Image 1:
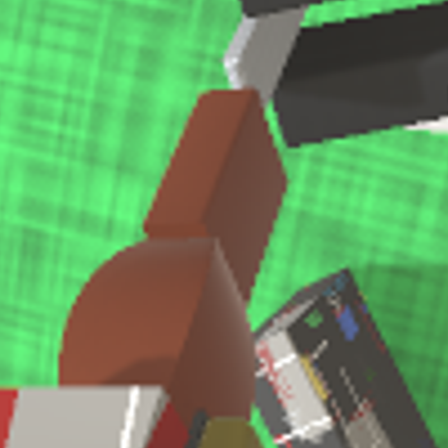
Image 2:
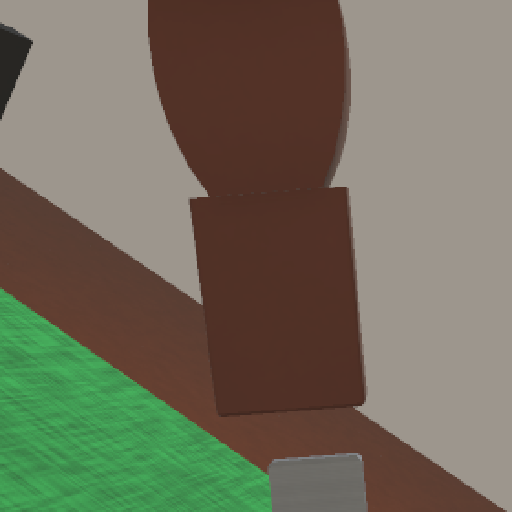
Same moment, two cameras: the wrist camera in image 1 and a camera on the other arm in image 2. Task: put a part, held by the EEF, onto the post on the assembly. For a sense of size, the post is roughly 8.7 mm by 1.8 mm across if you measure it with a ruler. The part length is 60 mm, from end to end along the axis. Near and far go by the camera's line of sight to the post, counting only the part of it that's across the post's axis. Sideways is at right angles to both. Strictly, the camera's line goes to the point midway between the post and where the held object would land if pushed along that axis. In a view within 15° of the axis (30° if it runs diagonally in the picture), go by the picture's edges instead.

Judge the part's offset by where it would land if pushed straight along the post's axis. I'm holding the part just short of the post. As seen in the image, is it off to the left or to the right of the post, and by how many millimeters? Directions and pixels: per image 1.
To the right, 2.2 mm
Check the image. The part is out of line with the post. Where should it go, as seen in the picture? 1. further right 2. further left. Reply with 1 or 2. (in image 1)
2
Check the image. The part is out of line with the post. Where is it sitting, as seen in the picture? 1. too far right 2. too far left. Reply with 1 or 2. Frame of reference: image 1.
1
